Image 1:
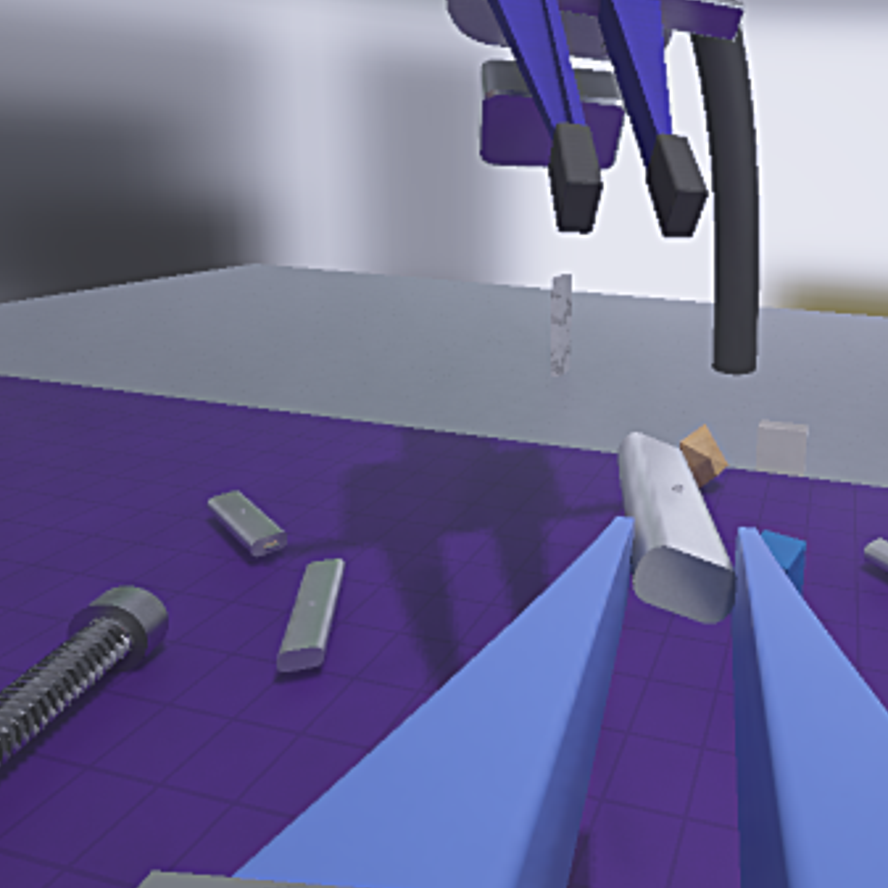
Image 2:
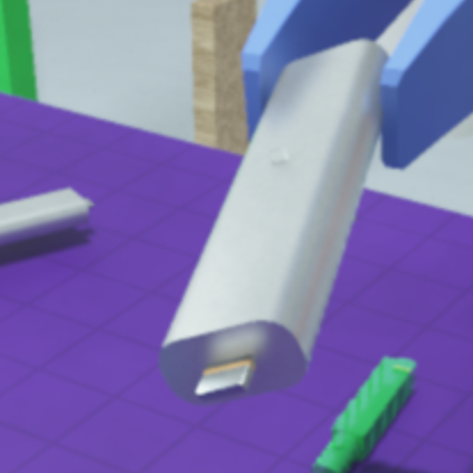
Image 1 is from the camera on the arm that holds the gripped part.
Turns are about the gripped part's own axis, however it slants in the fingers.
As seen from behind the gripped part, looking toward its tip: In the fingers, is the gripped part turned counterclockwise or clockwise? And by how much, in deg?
19° clockwise
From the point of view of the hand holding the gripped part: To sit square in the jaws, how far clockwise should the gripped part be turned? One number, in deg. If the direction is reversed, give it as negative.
-19
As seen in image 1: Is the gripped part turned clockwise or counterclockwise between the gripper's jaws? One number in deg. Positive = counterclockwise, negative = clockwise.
-19
